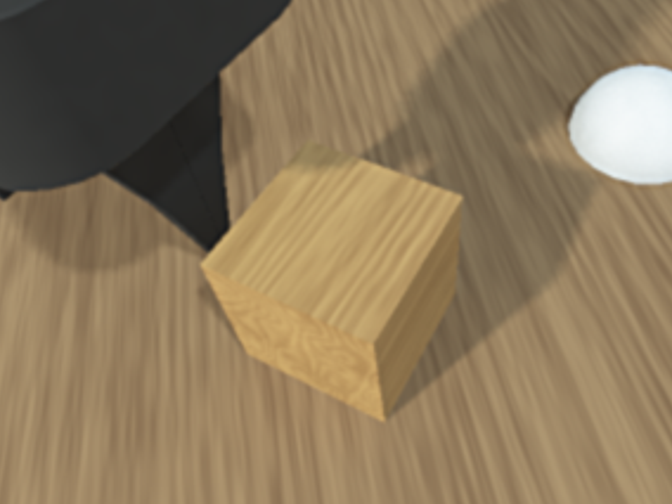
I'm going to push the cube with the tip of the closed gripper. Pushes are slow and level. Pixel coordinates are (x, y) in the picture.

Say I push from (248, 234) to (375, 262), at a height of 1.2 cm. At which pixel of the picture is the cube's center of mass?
(346, 281)

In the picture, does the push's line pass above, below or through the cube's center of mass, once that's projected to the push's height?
Above it

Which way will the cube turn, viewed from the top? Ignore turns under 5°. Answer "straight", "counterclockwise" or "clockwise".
clockwise
